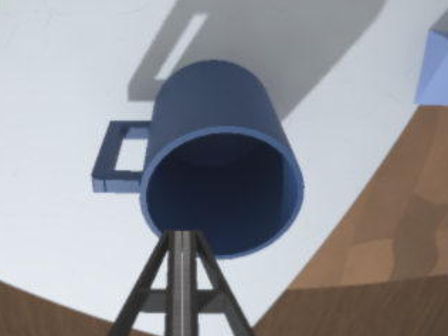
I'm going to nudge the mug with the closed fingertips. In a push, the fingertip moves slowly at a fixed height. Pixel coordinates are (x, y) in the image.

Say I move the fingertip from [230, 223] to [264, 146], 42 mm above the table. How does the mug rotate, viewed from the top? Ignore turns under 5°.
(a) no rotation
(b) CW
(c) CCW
c
